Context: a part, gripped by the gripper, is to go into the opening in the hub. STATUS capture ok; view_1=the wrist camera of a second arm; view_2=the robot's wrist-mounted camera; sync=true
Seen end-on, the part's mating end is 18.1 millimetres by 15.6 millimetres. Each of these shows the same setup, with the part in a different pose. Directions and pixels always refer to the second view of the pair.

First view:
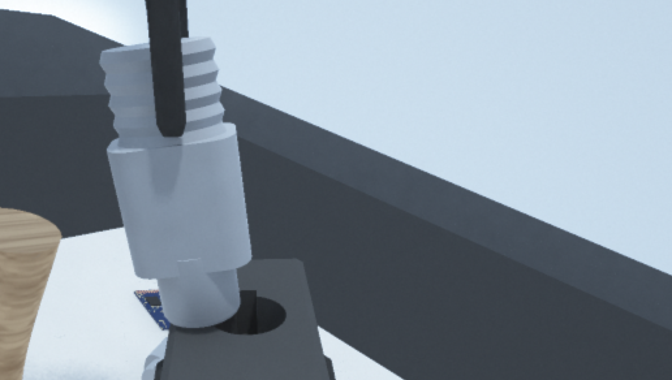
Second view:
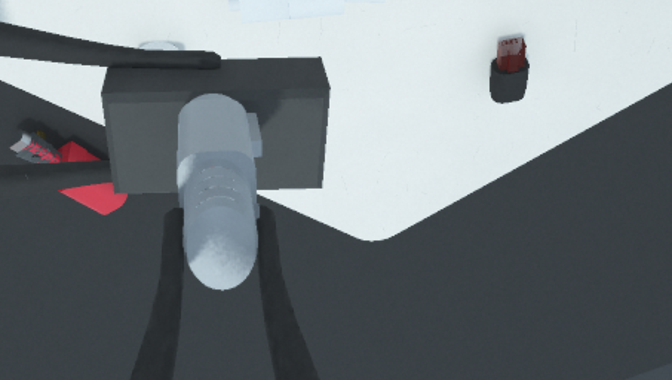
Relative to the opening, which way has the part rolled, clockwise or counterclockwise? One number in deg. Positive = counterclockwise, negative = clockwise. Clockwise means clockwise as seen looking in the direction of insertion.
+1
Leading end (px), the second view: (212, 122)
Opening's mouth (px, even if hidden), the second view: (212, 150)
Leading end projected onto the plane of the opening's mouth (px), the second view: (212, 119)
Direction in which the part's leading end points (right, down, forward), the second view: [-0.05, -0.48, 0.88]
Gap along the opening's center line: 0.14 cm

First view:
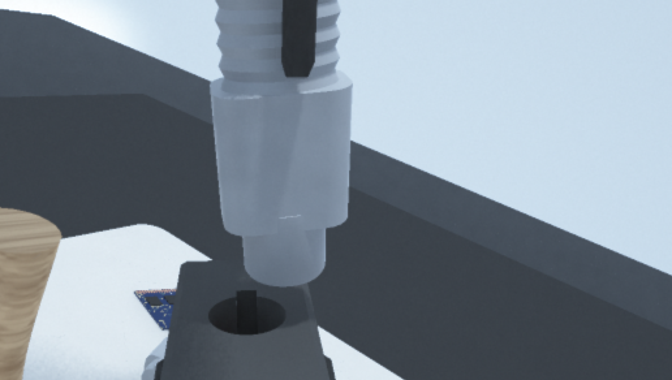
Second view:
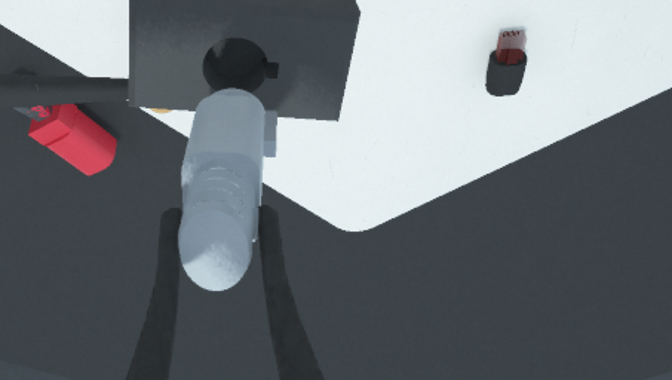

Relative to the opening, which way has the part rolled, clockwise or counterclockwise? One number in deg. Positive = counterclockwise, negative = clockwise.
+6
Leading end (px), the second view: (233, 117)
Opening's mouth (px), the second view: (235, 67)
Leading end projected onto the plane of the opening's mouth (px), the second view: (232, 94)
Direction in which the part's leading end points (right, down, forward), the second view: [0.07, -0.51, 0.86]
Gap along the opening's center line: 1.06 cm
